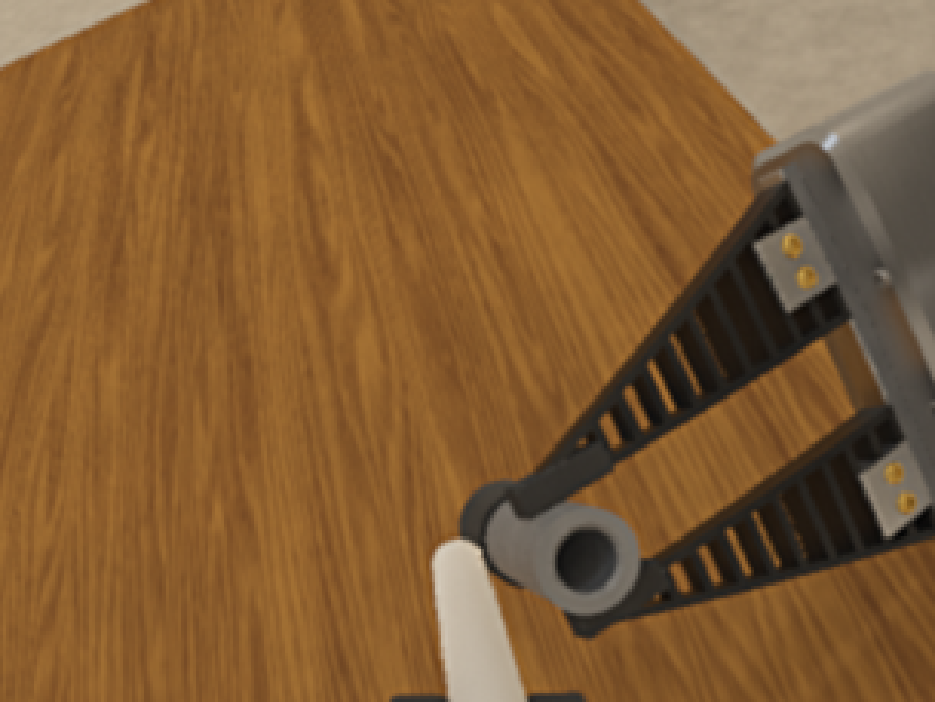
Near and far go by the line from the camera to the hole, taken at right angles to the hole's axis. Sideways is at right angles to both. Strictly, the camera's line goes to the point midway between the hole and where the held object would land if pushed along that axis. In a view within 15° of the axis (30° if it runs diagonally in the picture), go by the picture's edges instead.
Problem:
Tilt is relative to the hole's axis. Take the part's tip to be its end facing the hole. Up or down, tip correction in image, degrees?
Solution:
Down 11°
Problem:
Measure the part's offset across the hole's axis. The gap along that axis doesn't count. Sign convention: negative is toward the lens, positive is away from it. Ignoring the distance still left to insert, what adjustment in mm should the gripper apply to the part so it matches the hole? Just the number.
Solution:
24
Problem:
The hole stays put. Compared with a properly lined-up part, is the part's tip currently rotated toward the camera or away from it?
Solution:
The tip is rotated 3° away from the camera.
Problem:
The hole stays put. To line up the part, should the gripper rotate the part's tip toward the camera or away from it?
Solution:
Rotate the tip 3° toward the camera.
